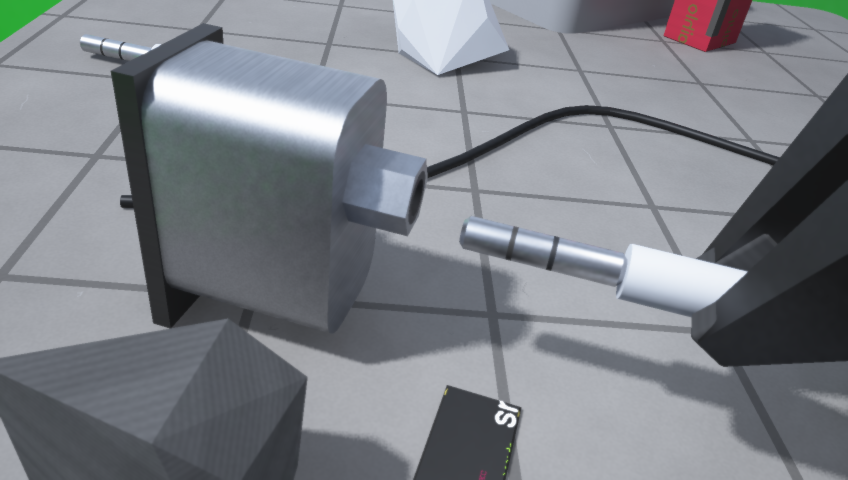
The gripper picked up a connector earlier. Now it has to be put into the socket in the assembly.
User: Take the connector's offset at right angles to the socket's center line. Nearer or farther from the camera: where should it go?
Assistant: nearer
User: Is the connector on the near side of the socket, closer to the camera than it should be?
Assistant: No
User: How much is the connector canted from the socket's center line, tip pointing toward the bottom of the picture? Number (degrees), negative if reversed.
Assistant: 0
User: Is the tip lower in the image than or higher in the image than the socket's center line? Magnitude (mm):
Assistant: Lower, 3.9 mm
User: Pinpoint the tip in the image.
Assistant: (462, 231)
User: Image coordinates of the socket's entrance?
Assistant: (416, 197)
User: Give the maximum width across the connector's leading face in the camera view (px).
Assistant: 24 px
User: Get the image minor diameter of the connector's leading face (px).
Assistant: 2 px
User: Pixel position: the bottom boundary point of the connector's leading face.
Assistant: (459, 242)
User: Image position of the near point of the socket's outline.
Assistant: (413, 196)
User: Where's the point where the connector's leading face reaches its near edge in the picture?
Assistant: (461, 230)
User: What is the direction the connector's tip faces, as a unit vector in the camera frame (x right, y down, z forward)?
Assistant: [-0.96, -0.24, 0.15]
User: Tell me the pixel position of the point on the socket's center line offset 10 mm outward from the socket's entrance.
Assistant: (469, 210)
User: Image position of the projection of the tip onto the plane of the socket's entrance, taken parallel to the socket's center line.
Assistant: (414, 219)
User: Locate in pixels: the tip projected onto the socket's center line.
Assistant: (465, 209)
